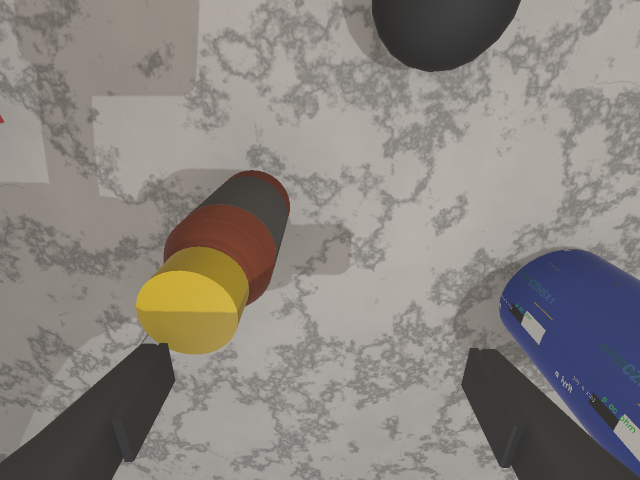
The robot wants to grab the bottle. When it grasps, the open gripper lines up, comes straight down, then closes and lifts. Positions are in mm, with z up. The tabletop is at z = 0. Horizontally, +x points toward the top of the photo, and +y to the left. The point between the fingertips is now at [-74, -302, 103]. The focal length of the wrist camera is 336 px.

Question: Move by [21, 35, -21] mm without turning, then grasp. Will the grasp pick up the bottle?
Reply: Yes
